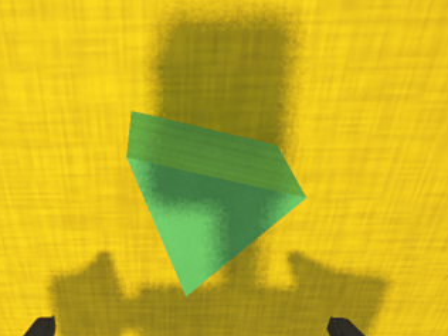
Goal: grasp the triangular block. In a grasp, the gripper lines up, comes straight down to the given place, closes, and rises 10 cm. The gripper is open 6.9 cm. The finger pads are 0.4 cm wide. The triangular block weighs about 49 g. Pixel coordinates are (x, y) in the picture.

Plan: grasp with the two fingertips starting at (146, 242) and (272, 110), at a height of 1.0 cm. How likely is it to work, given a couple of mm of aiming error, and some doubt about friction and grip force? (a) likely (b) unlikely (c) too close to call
c
